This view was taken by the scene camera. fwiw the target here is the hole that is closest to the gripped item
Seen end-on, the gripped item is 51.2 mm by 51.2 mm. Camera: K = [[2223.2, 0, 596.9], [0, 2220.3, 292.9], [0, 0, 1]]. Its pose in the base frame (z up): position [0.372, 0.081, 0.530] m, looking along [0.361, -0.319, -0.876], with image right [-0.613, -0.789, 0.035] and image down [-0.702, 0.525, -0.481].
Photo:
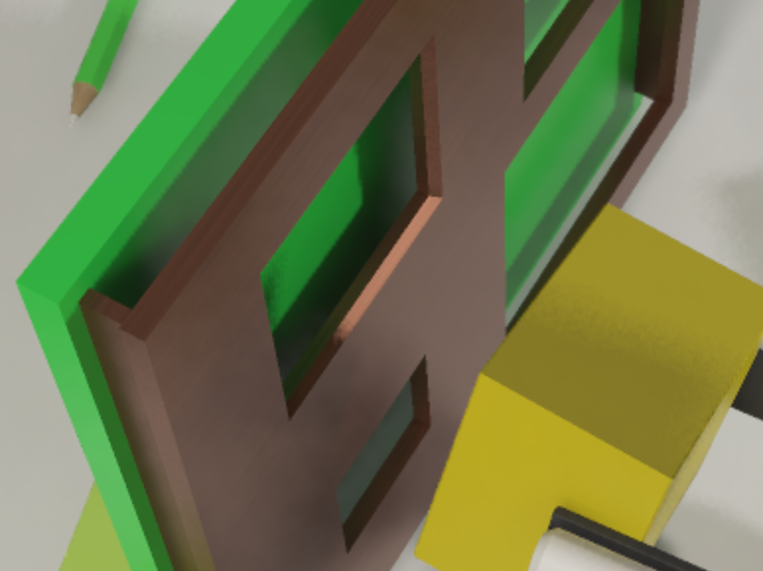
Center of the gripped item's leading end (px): [509, 378]
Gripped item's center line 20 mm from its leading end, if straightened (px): [607, 428]

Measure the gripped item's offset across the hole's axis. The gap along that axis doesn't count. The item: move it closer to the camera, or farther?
Farther

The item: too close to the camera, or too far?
Too close
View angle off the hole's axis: 72 degrees
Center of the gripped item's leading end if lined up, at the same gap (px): [543, 324]

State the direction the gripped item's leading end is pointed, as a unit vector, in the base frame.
[0.91, 0.40, 0.10]

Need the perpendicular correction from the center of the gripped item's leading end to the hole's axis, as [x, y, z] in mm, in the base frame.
[4.9, -11.4, 0.2]
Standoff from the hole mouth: 39.1 mm
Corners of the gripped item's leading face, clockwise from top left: [606, 202], [534, 383], [412, 555], [478, 372]

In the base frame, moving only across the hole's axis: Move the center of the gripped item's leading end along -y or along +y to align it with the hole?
-y

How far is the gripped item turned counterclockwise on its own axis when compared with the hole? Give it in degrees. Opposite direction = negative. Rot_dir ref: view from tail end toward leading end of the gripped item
-20
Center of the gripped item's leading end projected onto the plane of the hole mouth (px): [324, 284]
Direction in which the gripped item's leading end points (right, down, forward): [-0.87, -0.48, 0.12]

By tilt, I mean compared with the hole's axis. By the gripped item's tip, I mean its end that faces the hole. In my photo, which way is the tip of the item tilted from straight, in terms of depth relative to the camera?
Toward the camera

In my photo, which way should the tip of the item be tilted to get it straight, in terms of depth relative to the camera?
Away from the camera

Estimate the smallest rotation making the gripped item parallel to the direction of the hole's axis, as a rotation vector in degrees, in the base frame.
[-2, 5, 0]

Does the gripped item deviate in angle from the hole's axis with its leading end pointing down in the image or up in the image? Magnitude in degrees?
2 degrees up

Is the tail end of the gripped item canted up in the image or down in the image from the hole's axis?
Down
